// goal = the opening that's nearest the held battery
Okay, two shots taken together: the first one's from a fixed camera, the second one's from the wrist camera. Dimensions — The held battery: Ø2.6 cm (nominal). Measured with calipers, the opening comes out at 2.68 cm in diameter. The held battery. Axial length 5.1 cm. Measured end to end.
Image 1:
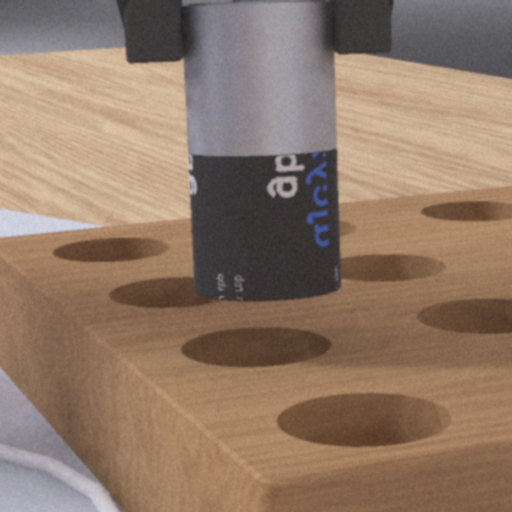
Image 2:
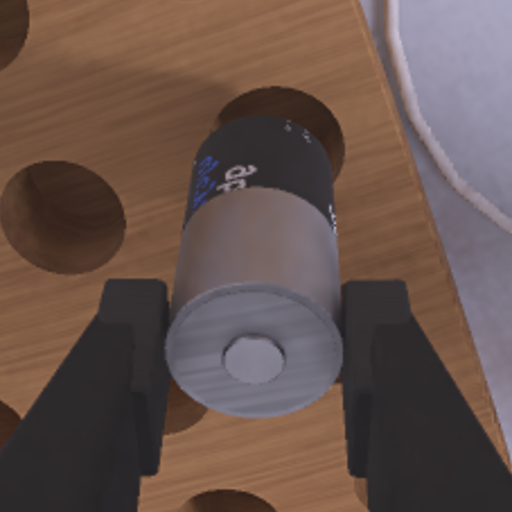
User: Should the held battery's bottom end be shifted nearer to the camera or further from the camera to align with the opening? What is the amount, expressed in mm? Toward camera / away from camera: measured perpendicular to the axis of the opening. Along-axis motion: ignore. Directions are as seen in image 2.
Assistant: 0.7 mm nearer
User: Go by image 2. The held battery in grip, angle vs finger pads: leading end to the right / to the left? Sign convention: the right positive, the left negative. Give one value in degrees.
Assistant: 1
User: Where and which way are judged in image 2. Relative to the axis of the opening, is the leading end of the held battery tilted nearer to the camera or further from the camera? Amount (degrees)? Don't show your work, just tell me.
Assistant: 4° nearer
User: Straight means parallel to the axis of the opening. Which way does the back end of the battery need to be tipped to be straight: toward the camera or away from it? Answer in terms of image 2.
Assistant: The back end needs to be tipped toward the camera.
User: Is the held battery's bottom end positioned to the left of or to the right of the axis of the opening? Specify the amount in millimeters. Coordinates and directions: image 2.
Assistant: 2.4 mm left
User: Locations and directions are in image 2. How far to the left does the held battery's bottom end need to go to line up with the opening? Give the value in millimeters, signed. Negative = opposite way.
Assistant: -2.4
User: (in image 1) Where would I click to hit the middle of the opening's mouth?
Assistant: x=256, y=346
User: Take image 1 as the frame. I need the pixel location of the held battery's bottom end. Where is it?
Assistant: x=268, y=290
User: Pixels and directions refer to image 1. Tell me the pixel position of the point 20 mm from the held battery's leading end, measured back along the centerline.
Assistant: x=263, y=177
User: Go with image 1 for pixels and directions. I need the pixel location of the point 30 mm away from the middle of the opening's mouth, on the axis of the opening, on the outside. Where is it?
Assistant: x=250, y=179
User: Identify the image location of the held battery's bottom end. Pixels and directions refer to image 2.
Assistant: x=262, y=176
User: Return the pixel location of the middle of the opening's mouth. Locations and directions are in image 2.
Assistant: x=276, y=150
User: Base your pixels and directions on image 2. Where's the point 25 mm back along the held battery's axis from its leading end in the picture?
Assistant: x=258, y=255
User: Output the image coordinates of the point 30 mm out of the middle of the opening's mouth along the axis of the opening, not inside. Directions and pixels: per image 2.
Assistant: x=273, y=227
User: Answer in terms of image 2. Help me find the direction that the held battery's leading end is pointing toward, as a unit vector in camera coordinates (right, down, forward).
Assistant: [0.01, -0.44, 0.90]
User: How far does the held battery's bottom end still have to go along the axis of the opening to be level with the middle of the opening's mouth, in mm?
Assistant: 10.0 mm
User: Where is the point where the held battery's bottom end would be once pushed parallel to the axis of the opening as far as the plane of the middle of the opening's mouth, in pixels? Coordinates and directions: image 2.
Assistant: x=263, y=153
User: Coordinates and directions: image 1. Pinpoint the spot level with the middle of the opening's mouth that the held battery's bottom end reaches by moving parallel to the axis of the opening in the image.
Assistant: x=269, y=344
